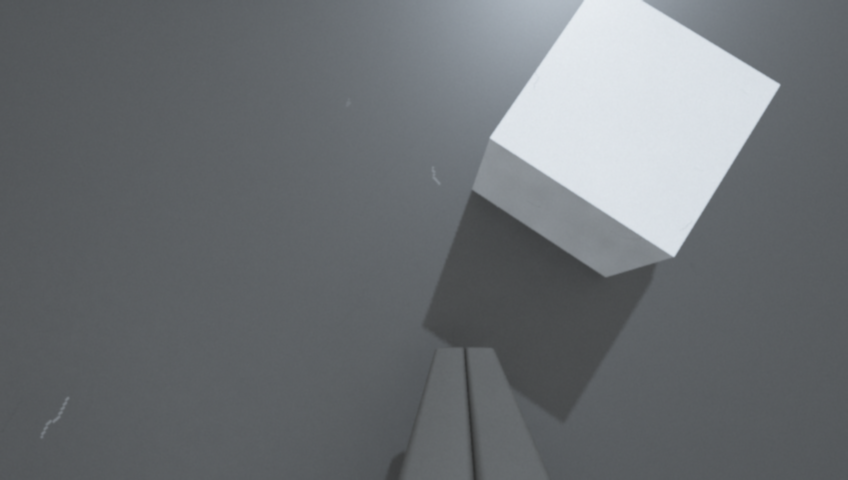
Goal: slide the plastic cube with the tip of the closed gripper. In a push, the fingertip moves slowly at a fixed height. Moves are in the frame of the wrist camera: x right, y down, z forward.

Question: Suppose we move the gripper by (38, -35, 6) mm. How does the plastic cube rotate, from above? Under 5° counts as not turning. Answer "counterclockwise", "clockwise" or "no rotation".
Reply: counterclockwise
